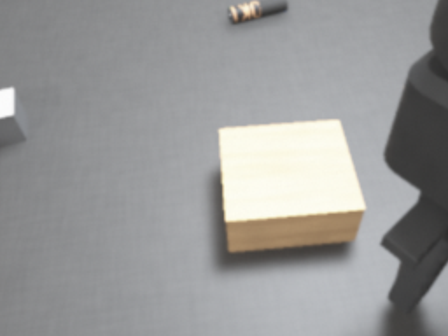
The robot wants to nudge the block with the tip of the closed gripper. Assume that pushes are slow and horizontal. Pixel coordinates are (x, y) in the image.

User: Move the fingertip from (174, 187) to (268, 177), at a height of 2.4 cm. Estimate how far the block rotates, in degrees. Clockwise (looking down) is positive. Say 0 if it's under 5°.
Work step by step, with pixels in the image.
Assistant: In the image, it goes mostly right.
The center of mass is at (285, 183). Projected to the push's height, it's at (286, 174).
The push's line passes through the center of mass.
Pushing right, through the center of mass, slides it with almost no turn.
Answer: 0
